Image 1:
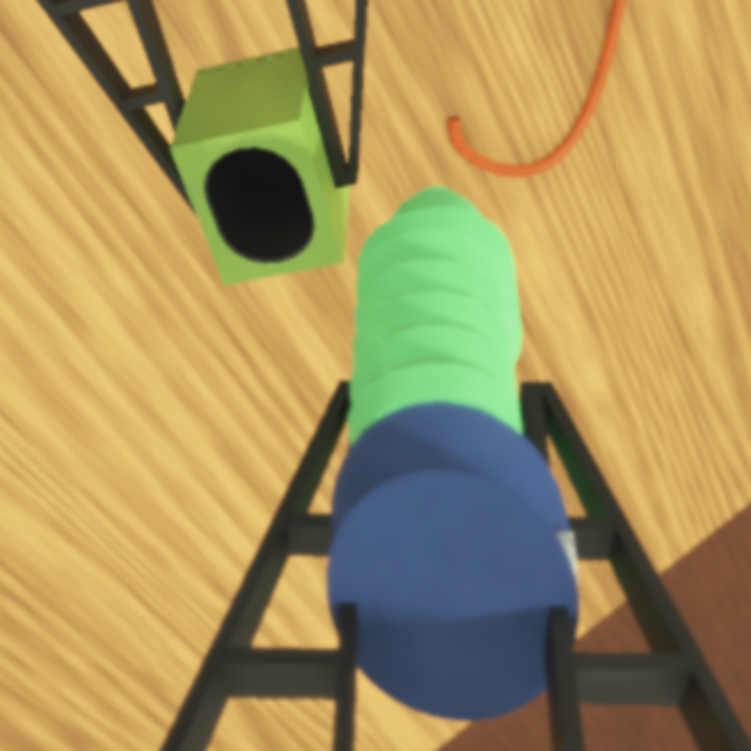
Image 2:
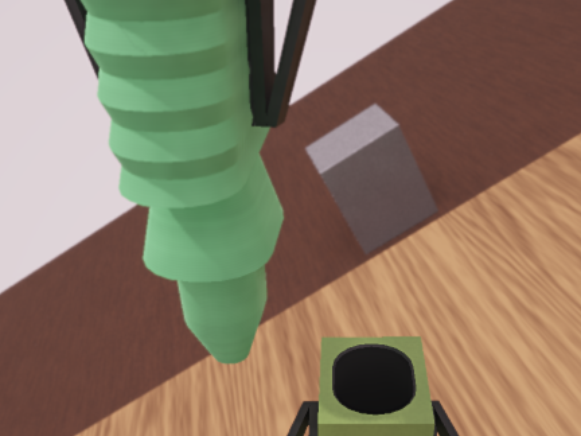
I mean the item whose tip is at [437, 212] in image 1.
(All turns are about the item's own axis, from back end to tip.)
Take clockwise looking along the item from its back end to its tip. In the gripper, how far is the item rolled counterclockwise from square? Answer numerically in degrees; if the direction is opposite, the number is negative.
+9.2
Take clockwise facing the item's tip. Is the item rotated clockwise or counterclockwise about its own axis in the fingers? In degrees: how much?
Clockwise, 9.2°
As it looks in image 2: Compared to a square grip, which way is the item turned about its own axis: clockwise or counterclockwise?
Counterclockwise
